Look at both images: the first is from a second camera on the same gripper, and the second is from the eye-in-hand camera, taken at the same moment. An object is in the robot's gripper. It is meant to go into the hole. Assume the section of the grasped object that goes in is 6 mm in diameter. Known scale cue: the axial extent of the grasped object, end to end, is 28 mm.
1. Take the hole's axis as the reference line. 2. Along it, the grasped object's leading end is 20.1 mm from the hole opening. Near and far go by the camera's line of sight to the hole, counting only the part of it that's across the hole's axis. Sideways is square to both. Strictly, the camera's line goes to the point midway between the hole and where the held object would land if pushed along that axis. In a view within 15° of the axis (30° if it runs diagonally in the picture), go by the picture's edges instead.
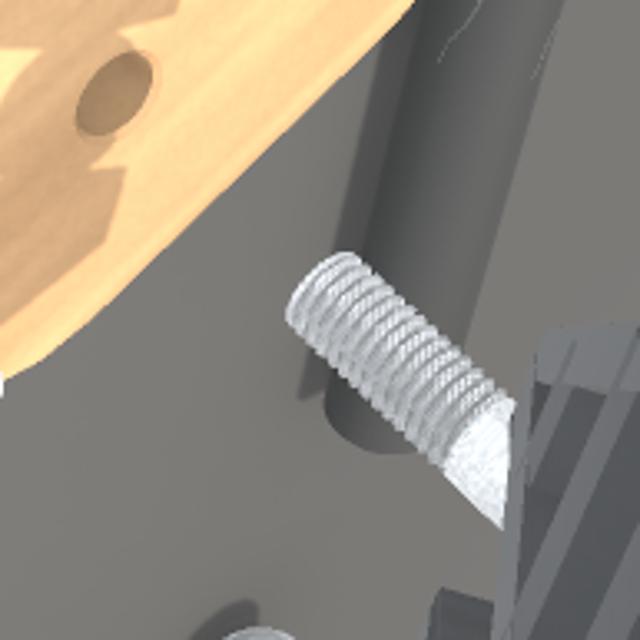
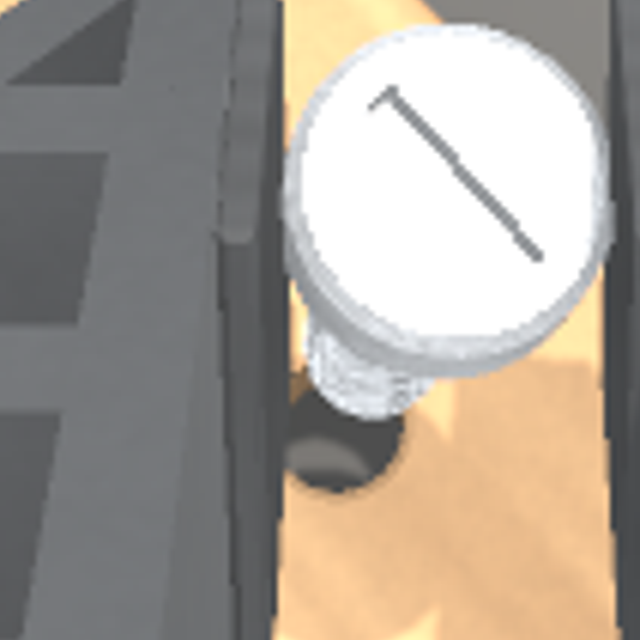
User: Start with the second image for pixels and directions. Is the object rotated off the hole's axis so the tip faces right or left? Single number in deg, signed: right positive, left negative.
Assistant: -7
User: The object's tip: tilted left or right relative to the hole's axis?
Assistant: left
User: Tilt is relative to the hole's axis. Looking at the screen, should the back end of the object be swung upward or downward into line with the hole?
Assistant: downward
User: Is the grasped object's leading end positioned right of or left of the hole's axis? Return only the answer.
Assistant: right
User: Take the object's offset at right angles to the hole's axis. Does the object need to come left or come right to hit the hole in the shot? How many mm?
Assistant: Left, 2.1 mm
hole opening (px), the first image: [119, 98]
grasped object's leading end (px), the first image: [320, 287]
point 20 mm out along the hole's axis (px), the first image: [327, 257]
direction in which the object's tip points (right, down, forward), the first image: [-0.71, -0.55, 0.44]
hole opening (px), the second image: [337, 422]
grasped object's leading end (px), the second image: [372, 347]
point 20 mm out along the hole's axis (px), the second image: [321, 351]
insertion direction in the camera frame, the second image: [0.00, 0.39, 0.92]
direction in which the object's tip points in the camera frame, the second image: [-0.12, 0.42, 0.90]
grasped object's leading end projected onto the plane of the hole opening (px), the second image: [381, 419]
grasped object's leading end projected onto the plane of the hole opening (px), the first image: [112, 125]
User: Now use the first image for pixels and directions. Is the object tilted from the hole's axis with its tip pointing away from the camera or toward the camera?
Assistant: toward
